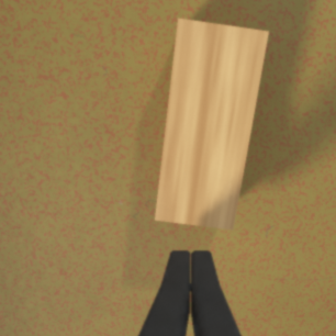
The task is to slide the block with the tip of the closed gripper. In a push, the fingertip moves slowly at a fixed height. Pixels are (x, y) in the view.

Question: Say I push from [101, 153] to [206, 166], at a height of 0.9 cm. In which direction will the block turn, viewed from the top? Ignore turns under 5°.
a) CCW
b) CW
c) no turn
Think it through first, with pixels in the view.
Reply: In the view, it goes mostly right.
The center of mass is at [206, 128].
The push's line passes below the center of mass.
Pushing right, below the center of mass, turns it counterclockwise.
Answer: a
